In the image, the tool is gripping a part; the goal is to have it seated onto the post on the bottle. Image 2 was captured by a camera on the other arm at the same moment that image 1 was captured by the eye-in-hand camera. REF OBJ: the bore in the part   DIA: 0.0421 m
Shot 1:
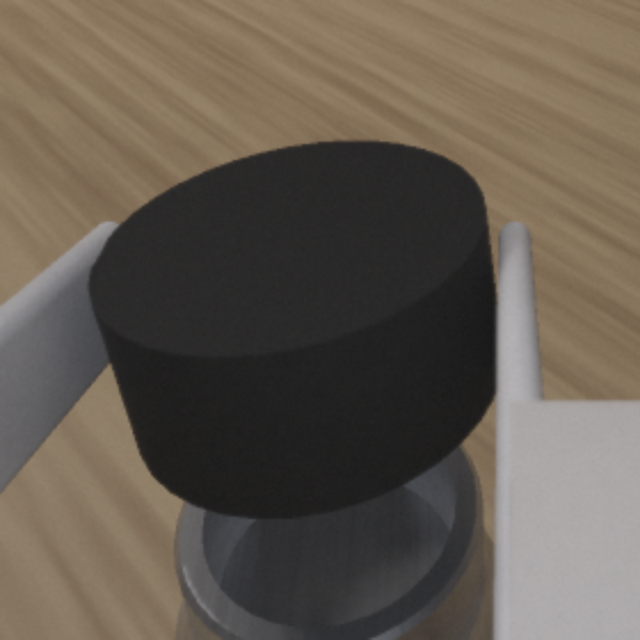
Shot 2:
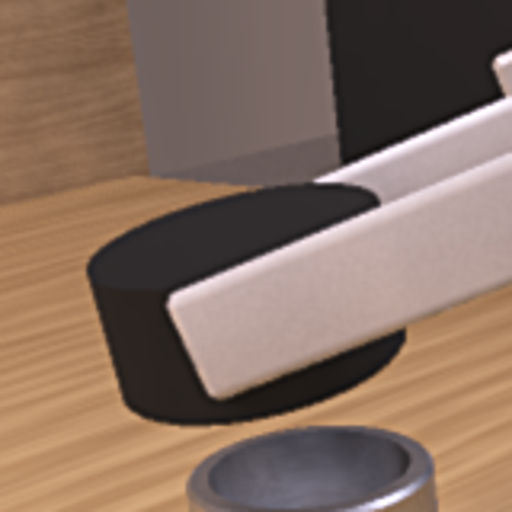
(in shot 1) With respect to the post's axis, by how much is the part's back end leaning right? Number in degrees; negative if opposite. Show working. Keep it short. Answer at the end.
Leading end at (324, 374)
20 mm back along its center line: (296, 242)
If it were straight, that would be at (308, 251)
The difference has a component of 11.4 px left
At about 8.6 px/mm, that's 11.4 / 8.6 = 1.3 mm
Its back end leans asin(1.3 / 20) = 4° that way, so its leading end points right
=> -4
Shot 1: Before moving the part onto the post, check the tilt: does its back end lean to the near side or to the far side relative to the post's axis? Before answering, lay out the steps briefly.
Leading end at (324, 374)
20 mm back along its center line: (296, 242)
If it were straight, that would be at (308, 251)
The difference has a component of 12.1 px to the far side
At about 5.15 px/mm, that's 12.1 / 5.15 = 2.3 mm
Its back end leans asin(2.3 / 20) = 7° that way, so its leading end points to the near side
=> far side
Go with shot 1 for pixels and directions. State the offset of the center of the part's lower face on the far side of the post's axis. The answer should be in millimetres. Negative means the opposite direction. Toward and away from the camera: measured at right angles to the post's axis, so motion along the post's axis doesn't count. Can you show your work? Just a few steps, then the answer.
Shot 1: leading end at (324, 374), post at (331, 505)
Shot 2: leading end at (262, 360), post at (308, 466)
Let g be the gap along the axis, d the offset away from shot 1's camera, and s the offset to the right in shot 1
s ≈ 1.3 mm
In shot 1 it looks 15.6 mm out along the axis: 0.62 g + 0.78 d - 0.01 s = 15.6
In shot 2 it looks 17.6 mm out along the axis: 0.93 g - 0.05 d + 0.36 s = 17.6
Solving: g = 18.7 mm, d = 5.2 mm
=> 5.2
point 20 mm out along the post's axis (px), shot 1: (316, 398)
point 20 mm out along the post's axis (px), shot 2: (294, 349)
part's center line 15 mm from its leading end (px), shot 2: (241, 273)
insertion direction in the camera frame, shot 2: [0.13, 0.95, 0.27]
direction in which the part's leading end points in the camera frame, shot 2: [0.24, 0.91, 0.34]
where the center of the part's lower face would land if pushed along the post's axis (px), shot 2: (275, 469)
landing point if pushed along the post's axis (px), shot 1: (336, 472)
